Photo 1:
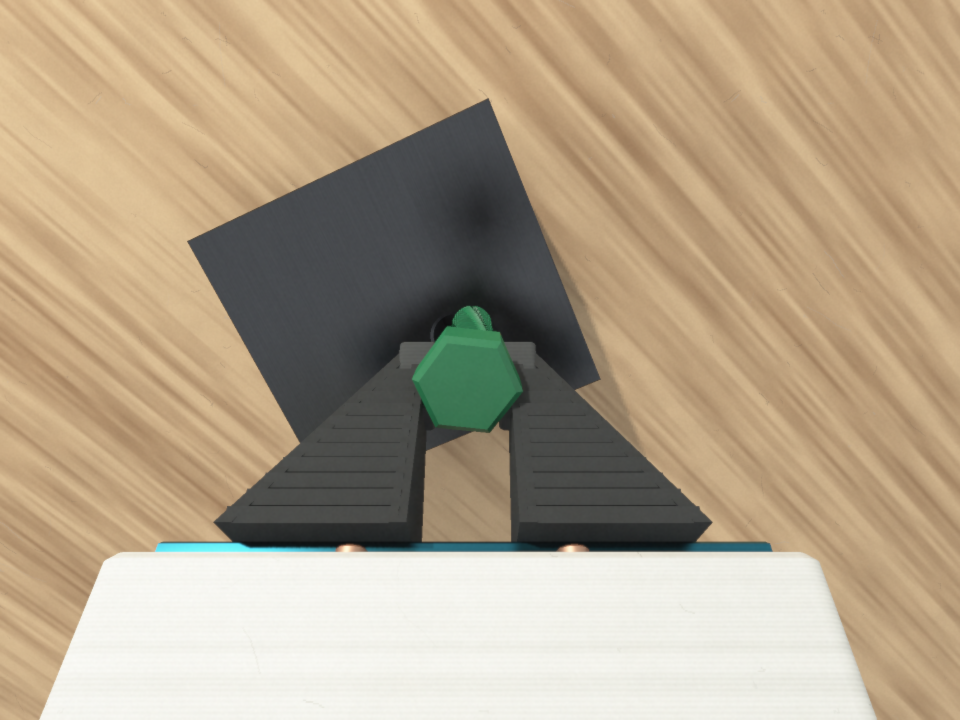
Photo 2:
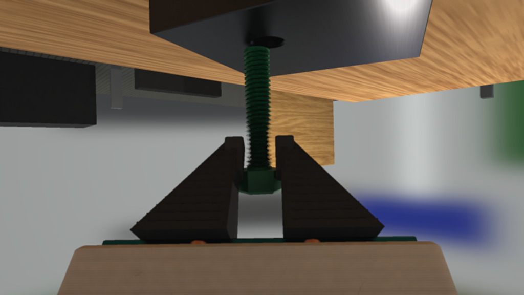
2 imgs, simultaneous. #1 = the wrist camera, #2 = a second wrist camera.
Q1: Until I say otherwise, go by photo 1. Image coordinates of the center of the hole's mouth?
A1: (455, 336)

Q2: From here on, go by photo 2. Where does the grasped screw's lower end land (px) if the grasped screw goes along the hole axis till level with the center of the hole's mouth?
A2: (256, 46)

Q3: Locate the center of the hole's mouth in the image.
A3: (268, 42)

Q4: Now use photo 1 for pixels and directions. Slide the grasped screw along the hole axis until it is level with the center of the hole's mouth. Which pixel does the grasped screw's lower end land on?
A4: (472, 323)

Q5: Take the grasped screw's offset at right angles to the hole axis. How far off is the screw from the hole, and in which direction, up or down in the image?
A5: 3.9 mm up

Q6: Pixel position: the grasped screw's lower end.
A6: (472, 324)

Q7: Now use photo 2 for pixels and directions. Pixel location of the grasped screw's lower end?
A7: (256, 49)

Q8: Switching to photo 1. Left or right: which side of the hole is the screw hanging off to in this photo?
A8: right

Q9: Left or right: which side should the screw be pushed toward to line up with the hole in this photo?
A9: left

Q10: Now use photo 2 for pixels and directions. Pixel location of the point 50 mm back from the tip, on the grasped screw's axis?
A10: (259, 162)

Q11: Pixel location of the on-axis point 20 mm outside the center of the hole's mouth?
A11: (269, 89)

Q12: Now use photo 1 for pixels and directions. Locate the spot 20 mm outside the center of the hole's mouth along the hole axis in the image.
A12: (451, 351)
